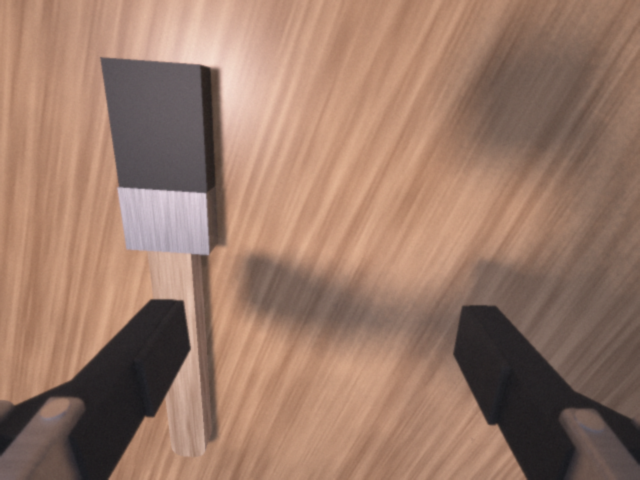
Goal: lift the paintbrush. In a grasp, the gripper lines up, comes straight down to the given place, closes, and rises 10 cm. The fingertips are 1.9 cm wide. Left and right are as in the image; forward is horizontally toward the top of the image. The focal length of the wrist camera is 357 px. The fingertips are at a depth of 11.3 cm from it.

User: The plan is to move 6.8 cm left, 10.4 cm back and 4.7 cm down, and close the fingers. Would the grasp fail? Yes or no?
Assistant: No
